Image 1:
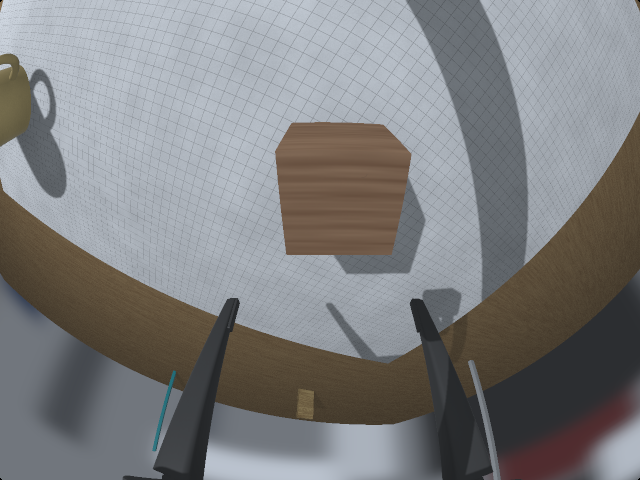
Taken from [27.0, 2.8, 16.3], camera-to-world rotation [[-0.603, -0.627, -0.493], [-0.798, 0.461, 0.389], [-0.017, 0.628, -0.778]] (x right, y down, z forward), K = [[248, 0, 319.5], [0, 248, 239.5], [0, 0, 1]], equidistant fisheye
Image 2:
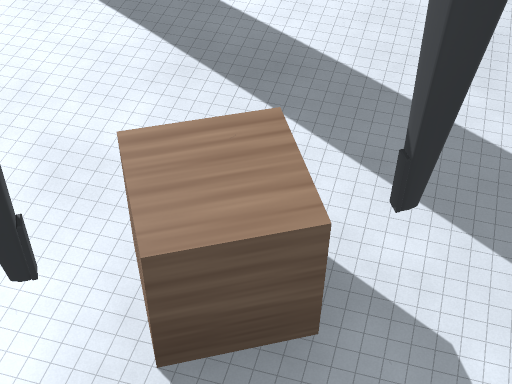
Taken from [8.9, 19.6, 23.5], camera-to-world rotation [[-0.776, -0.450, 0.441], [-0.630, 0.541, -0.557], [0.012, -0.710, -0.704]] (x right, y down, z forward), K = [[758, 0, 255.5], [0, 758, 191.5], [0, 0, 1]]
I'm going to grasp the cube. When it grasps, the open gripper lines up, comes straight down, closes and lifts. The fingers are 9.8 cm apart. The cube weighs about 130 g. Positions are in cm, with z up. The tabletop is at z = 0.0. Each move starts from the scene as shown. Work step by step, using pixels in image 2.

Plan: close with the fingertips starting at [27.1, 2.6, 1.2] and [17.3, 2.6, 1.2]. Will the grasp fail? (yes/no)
Open fingertips: [171, 155] and [359, 266]
Their height above the table: 1.2 cm
Way in: clear.
The fingers overlap it by 4.8 cm from their tips.
They meet a corner or a slope.
That's too steep for friction to hold.
Answer: yes

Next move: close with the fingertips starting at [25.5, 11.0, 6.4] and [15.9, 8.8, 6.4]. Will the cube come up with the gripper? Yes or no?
Open fingertips: [14, 192] and [295, 305]
Their height above the table: 6.4 cm
Way in: clear.
Between the pads: nothing. They close 0.4 cm short of it.
Answer: No

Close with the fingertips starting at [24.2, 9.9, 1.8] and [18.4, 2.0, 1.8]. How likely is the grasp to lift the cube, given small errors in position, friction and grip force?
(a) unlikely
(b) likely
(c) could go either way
Open fingertips: [89, 282] and [345, 233]
Their height above the table: 1.8 cm
Way in: clear.
The fingers overlap it by 4.3 cm from their tips.
Width at the pads: 5.9 cm
Once gripped, the pads press on it head-on.
Weight: about 130 g
Center of mass: [219, 235], 0.1 cm horizontally from the middle of where it's gripped
The pads can hold that.
Answer: b

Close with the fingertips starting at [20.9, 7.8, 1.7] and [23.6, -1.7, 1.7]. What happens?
Open fingertips: [196, 294] and [295, 133]
Their height above the table: 1.7 cm
Way in: a finger hits the cube at [196, 213].
Answer: A finger hits the cube on the way in.

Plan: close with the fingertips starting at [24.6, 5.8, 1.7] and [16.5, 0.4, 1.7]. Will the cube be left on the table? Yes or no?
Open fingertips: [159, 215] and [409, 234]
Their height above the table: 1.7 cm
Way in: a finger hits the cube at [148, 136].
Answer: Yes
